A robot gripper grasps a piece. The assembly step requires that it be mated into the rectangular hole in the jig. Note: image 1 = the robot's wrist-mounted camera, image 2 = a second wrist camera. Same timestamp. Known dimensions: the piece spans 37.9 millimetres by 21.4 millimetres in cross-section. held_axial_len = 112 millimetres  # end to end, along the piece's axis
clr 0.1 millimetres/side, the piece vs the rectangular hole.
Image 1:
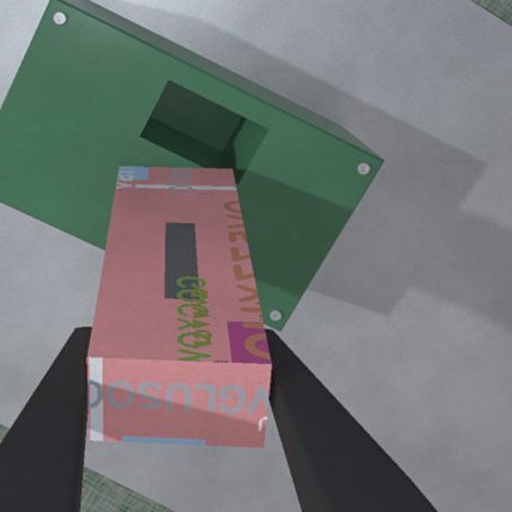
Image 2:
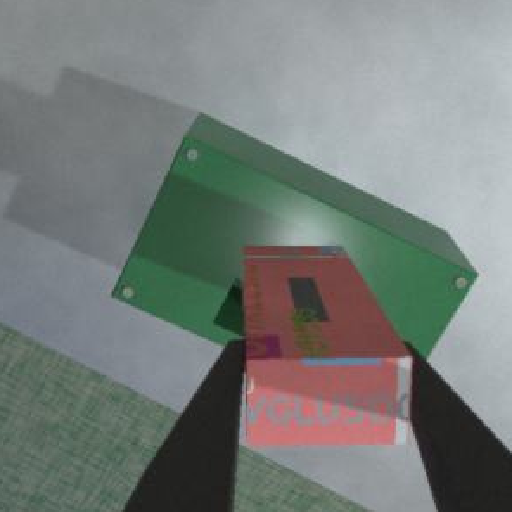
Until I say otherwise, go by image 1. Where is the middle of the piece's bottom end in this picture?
[174, 197]

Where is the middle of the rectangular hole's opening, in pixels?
[204, 132]

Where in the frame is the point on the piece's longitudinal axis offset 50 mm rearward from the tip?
[175, 266]

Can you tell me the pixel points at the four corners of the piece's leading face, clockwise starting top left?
[119, 166], [232, 169], [228, 226], [119, 223]

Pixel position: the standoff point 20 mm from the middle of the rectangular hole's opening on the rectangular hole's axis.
[210, 146]

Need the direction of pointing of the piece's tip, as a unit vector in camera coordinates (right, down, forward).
[0.06, -0.38, 0.92]

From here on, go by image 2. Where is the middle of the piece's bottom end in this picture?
[292, 272]

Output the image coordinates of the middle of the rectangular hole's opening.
[267, 320]

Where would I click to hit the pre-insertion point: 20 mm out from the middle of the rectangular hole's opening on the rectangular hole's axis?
[266, 343]

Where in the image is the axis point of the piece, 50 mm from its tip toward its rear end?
[304, 315]

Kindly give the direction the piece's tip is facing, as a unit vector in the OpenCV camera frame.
[-0.04, -0.18, 0.98]

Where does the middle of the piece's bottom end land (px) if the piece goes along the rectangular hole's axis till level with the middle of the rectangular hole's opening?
[292, 269]

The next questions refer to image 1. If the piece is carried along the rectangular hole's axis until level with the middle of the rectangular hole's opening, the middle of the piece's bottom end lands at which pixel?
[174, 193]

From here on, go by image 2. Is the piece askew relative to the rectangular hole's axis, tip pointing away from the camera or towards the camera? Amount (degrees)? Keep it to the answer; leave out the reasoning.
Away, 5.8°

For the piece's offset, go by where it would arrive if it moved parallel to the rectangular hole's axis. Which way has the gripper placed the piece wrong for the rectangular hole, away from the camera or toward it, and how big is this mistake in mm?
Toward the camera, 21.4 mm.

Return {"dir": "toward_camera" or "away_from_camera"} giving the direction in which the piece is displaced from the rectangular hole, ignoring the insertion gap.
{"dir": "toward_camera"}

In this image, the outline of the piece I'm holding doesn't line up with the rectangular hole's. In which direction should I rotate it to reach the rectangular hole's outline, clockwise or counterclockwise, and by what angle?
Clockwise, 25.8°.

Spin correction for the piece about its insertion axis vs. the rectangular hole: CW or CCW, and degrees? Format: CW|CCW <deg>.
CW 25.8

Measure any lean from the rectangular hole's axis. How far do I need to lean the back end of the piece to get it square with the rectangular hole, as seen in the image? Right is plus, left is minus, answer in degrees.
-3.1°

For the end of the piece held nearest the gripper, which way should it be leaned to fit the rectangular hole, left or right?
left

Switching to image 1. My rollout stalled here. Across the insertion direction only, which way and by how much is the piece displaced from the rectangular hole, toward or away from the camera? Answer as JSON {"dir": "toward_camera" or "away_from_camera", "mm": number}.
{"dir": "away_from_camera", "mm": 17.7}

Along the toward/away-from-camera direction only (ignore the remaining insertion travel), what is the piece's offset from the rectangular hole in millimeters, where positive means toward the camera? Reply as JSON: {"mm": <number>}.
{"mm": -17.7}
